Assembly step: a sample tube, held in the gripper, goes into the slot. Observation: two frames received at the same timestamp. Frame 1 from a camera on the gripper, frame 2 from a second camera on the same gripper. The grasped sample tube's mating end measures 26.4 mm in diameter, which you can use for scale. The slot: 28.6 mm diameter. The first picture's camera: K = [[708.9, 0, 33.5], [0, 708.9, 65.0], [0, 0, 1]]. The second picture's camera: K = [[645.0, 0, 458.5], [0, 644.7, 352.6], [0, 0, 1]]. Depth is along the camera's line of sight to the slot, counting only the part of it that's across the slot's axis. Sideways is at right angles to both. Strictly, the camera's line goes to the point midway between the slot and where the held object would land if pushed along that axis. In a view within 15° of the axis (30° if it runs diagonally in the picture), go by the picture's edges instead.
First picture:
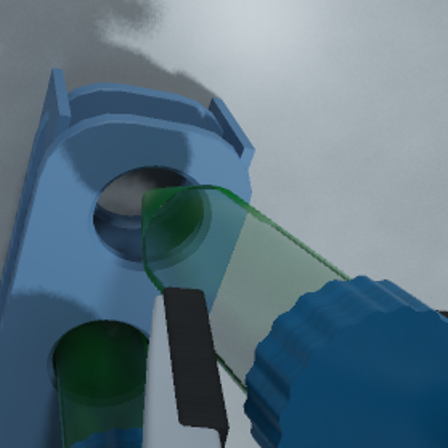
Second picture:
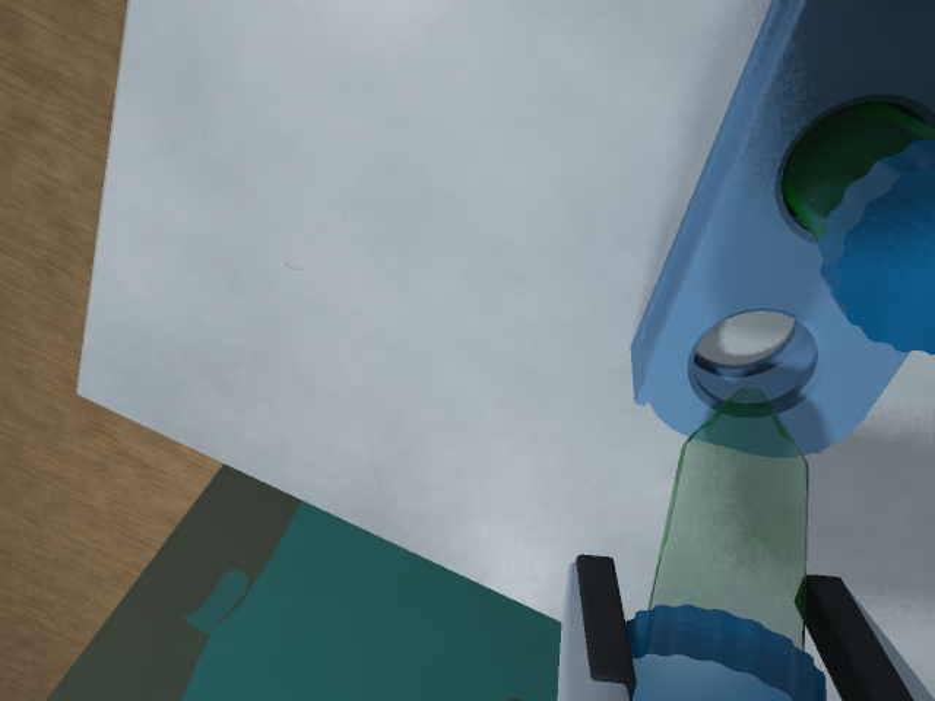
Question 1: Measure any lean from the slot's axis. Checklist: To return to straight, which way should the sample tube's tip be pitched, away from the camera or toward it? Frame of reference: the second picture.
The tip should be pitched 3° away from the camera.

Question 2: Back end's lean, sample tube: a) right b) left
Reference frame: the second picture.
b

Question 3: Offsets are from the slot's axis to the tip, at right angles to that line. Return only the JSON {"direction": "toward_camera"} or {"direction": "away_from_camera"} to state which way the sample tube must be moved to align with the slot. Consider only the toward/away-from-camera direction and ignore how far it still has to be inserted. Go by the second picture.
{"direction": "toward_camera"}

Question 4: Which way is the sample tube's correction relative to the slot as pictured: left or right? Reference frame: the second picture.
Right

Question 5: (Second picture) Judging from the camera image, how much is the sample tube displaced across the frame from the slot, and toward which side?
3.4 mm toward the left

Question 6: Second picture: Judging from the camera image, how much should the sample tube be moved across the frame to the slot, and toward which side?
3.4 mm toward the right
